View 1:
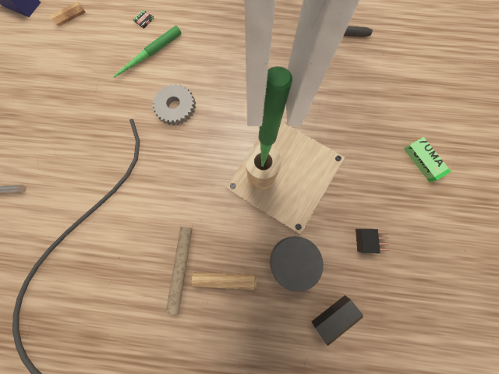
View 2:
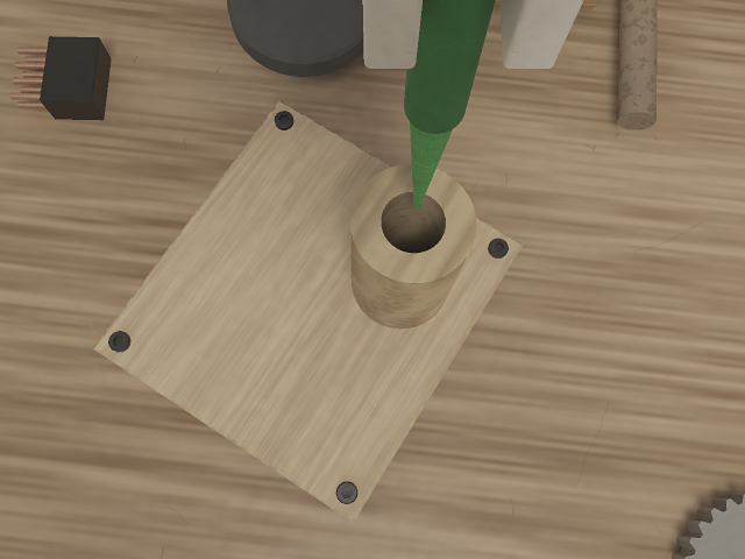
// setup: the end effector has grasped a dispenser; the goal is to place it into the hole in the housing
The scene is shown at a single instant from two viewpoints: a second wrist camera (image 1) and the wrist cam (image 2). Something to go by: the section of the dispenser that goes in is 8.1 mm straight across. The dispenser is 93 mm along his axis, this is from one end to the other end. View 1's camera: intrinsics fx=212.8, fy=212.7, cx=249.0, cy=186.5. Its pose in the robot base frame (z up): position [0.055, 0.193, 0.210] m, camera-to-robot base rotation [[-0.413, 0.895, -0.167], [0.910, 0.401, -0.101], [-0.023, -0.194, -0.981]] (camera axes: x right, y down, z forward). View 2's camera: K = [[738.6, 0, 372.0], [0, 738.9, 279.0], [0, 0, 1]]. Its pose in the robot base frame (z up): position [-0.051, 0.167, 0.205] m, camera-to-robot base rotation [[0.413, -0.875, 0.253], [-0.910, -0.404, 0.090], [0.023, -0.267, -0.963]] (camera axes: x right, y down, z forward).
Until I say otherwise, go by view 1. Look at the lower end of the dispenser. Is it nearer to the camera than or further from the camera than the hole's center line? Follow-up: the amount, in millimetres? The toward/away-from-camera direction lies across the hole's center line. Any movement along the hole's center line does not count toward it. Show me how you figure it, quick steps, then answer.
View 1: tip at (262, 165), hole at (263, 161)
View 2: tip at (417, 204), hole at (413, 222)
Let g be the gap along the axis, d the offset away from view 1's camera, and s the offset to the right in view 1
s ≈ -0.3 mm
In view 1 it looks -3.4 mm out along the axis: 0.31 g + 0.95 d = -3.4
In view 2 it looks 4.0 mm out along the axis: 0.35 g - 0.93 d - 0.08 s = 4.0
Solving: g = 1.0 mm, d = -3.9 mm
So: 3.9 mm nearer
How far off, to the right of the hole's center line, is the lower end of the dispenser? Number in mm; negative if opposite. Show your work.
Tip at (262, 165), hole at (263, 161)
Gap along the axis ≈ 1.1 mm
Pushed straight in, it lands at (262, 166)
Its miss has a component of 0.4 px to the left
Scale that way ≈ 1.3 px/mm
Offset = 0.4 / 1.3 = 0.3 mm
So: -0.3
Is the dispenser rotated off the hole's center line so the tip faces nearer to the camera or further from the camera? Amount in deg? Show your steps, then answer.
If it were straight, the dispenser would be seen about 17° from end-on
It's seen about 19° from end-on
Its rear end leans 19 - 17 = 2° further from the camera, so its tip points nearer to the camera
So: 2 degrees nearer
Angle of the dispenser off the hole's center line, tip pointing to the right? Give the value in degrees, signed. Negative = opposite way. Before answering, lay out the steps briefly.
Tip at (262, 165)
50 mm back along its center line: (267, 135)
If it were straight, that would be at (265, 138)
The difference has a component of 1.7 px to the right
At about 1.87 px/mm, that's 1.7 / 1.87 = 0.9 mm
Its rear end leans asin(0.9 / 50) = 1° that way, so its tip points to the left
So: -1
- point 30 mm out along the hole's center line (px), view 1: (265, 146)
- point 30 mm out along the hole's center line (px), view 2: (426, 165)
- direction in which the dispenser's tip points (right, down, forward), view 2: [0.00, 0.23, 0.97]
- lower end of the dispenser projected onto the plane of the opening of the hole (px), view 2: (416, 205)
